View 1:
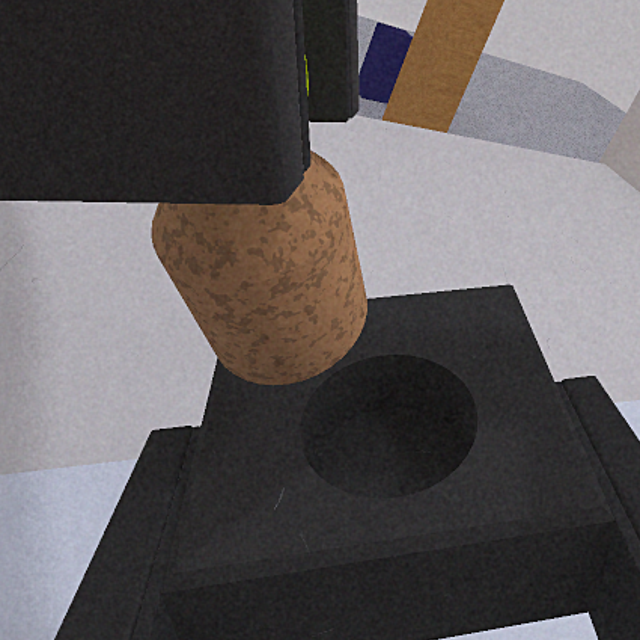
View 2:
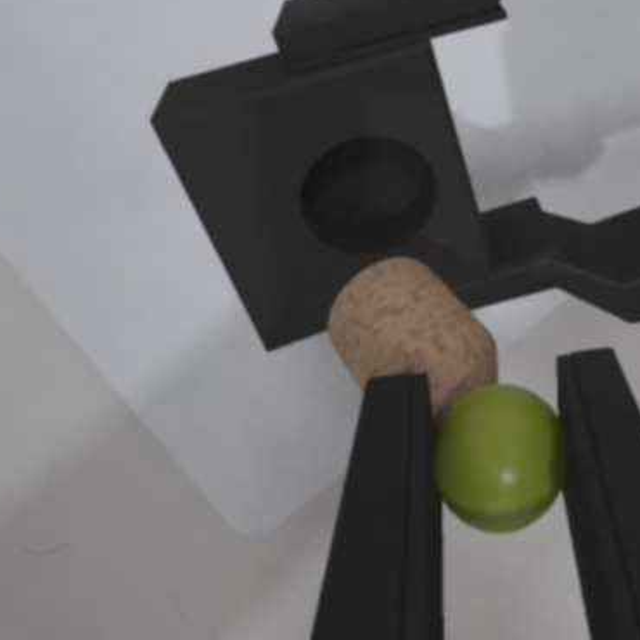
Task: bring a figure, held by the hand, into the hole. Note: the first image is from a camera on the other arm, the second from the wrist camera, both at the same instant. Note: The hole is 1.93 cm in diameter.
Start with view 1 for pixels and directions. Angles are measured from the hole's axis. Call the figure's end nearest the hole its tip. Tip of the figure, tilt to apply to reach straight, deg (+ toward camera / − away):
17°
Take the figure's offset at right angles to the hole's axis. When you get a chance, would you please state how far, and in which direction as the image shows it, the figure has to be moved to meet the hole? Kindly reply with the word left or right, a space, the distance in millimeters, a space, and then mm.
right 9.0 mm
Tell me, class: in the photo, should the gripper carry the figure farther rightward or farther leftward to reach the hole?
It should carry it farther rightward.
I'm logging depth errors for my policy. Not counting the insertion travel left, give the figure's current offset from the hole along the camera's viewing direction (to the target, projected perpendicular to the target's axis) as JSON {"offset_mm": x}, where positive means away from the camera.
{"offset_mm": 2.8}
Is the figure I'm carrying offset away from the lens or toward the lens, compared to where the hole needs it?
It's offset away from the lens.
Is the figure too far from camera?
Yes
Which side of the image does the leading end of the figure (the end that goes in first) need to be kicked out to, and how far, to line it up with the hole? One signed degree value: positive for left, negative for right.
5°
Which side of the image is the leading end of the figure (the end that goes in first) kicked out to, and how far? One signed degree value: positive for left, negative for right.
-5°
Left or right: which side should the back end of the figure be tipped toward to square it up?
Right
